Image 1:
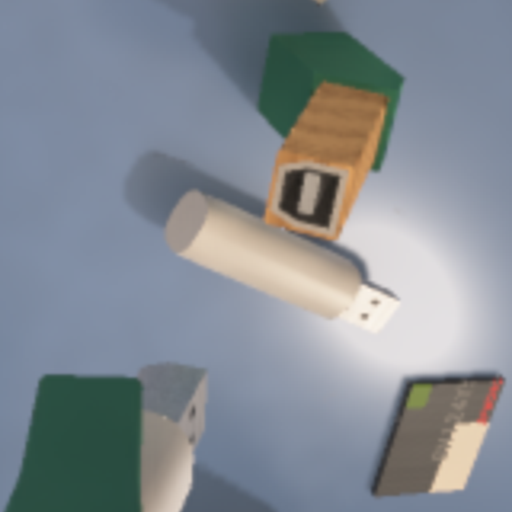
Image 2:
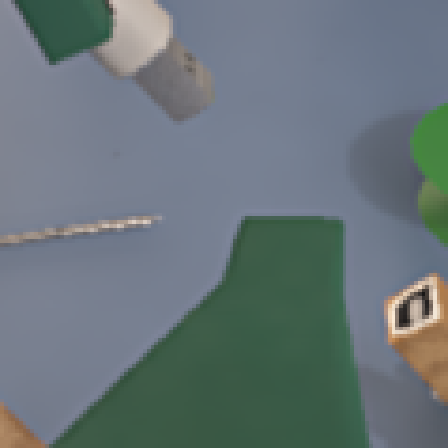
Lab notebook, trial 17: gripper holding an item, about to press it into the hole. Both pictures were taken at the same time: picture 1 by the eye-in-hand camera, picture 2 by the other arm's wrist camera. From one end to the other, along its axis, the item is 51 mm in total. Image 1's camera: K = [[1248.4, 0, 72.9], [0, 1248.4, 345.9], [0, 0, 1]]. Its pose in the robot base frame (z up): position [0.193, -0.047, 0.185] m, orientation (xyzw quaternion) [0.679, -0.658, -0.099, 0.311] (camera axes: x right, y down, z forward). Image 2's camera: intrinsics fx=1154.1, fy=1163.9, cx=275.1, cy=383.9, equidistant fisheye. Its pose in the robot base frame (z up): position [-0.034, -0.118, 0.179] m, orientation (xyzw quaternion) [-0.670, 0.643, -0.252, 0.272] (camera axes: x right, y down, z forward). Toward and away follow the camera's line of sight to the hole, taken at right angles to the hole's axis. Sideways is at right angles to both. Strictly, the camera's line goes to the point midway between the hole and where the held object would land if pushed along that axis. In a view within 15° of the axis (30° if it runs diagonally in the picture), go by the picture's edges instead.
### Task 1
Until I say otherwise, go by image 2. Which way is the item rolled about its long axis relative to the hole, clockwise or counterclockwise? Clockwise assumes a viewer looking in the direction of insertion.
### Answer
counterclockwise
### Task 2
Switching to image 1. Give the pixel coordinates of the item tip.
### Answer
(174, 393)
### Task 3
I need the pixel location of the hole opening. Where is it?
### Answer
(308, 196)
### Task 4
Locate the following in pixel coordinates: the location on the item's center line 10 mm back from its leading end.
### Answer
(145, 443)
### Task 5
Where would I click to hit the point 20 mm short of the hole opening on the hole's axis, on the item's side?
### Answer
(276, 255)
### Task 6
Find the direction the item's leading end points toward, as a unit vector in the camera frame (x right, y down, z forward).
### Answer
[0.36, -0.49, 0.80]
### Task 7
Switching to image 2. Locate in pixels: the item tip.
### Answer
(196, 103)
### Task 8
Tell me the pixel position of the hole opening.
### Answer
(413, 308)
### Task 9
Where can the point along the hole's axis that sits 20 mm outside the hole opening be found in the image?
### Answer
(348, 238)
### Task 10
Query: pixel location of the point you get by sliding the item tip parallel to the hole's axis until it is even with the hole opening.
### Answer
(400, 317)
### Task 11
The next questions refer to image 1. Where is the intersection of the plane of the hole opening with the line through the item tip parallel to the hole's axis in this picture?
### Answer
(288, 192)
